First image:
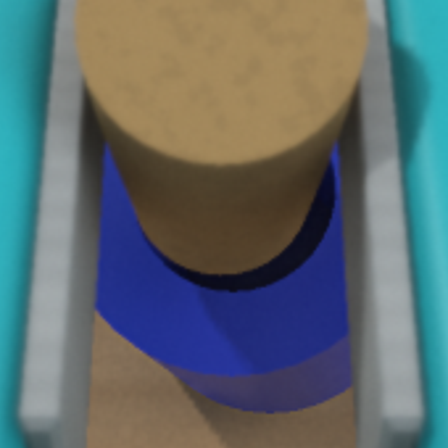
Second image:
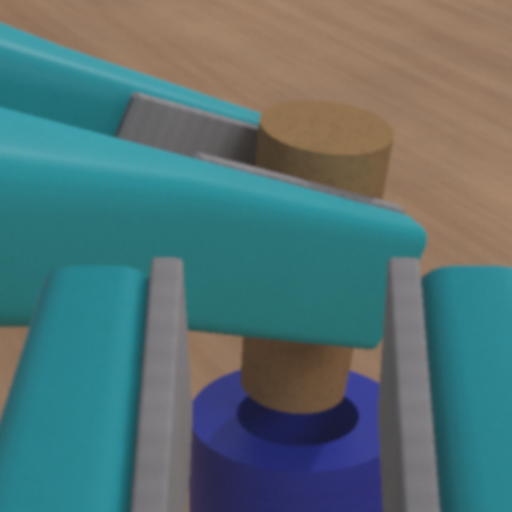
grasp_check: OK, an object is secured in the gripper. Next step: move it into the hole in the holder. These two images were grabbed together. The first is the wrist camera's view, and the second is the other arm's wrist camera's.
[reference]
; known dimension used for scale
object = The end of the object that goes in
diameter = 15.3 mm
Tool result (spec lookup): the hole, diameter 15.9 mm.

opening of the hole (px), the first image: [234, 187]
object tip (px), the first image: [221, 183]
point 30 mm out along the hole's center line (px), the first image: [190, 89]
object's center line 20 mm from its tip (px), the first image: [221, 105]
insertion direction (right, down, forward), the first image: [0.10, 0.40, 0.91]
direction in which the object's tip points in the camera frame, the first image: [0.00, 0.44, 0.90]
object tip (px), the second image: [292, 383]
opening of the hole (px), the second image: [297, 413]
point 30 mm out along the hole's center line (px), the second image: [304, 198]
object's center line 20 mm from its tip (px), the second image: [311, 245]
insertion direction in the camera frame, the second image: [-0.02, 0.94, 0.34]
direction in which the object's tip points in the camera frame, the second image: [-0.11, 0.91, 0.39]
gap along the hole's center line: 4.3 mm
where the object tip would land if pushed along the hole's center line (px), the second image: [292, 412]
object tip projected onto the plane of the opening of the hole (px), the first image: [226, 194]
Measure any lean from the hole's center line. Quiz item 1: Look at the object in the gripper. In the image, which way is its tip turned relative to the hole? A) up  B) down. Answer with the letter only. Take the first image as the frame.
B
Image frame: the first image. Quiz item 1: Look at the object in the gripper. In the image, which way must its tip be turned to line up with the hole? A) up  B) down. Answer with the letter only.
A
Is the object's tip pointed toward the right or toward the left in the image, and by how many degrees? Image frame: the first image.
Toward the left, 6°
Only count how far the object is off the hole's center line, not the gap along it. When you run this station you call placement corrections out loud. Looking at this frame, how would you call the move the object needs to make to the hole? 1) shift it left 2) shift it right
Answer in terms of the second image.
2
